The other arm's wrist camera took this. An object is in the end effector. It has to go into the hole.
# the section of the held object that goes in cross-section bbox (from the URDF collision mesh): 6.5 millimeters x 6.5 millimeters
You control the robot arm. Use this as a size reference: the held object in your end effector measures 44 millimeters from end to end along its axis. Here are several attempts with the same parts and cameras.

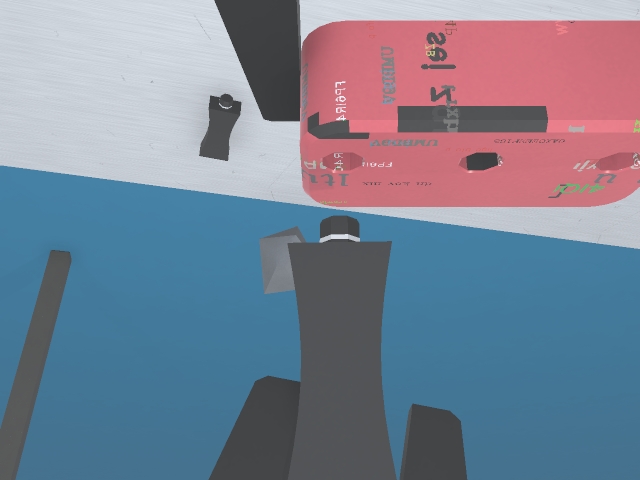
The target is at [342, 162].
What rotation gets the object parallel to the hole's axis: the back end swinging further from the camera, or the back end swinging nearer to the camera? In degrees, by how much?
0°
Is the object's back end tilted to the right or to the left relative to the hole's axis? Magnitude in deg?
0°
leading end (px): [339, 222]
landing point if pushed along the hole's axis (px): [339, 167]

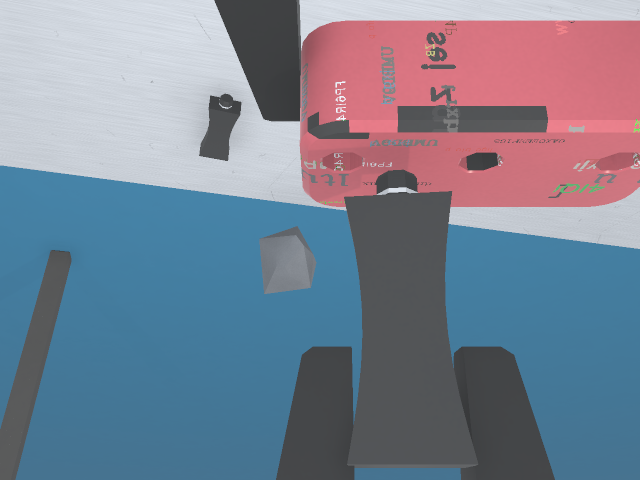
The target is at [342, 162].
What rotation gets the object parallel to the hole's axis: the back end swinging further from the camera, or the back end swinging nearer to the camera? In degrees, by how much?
3° further
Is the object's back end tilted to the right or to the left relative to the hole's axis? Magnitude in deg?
0°
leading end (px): [396, 178]
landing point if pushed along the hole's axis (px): [395, 154]

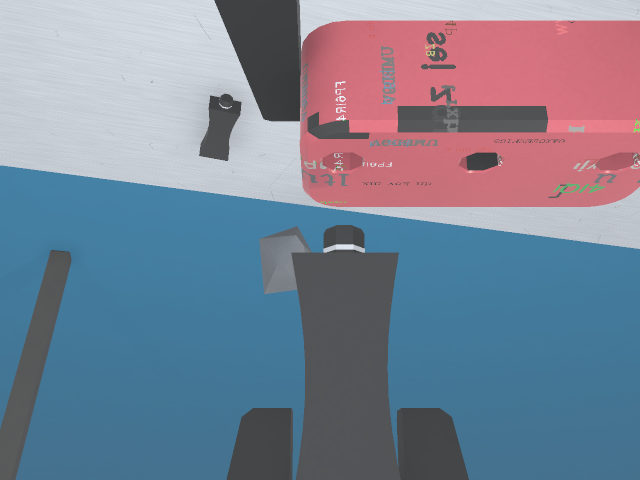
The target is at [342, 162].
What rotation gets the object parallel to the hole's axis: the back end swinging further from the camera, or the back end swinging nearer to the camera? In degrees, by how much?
0°
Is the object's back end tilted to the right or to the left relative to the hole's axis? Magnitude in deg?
0°
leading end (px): [343, 231]
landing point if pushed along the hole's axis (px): [342, 162]

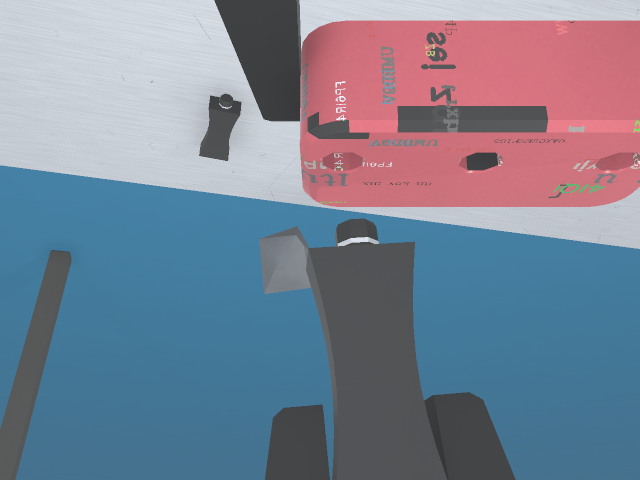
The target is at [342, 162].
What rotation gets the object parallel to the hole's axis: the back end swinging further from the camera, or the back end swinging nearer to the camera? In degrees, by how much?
2° further
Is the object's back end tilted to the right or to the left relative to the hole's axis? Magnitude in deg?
5° right
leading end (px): [354, 226]
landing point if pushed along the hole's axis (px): [353, 161]

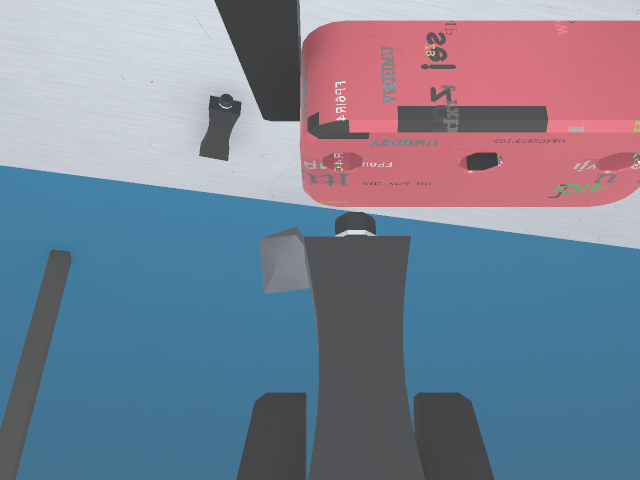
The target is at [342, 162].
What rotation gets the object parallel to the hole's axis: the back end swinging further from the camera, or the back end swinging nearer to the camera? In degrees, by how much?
6° further
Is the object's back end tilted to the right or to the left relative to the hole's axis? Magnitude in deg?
1° right
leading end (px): [354, 220]
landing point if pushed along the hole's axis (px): [353, 161]

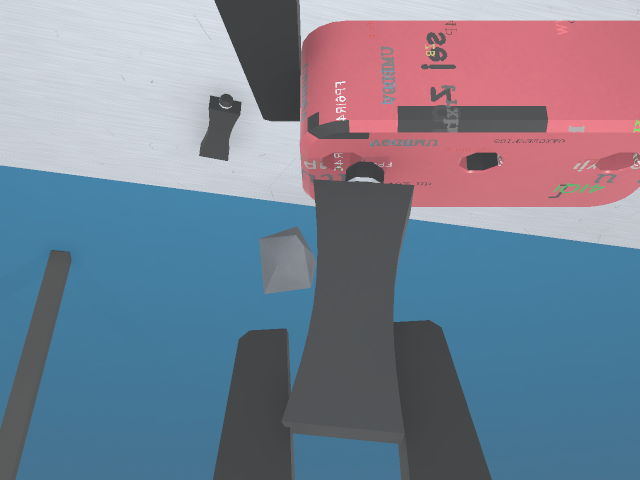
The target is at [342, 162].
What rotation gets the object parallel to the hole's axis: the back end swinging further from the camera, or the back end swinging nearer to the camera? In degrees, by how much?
7° further
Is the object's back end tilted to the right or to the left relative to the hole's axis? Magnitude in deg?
6° left
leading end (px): [365, 171]
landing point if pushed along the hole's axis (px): [365, 168]
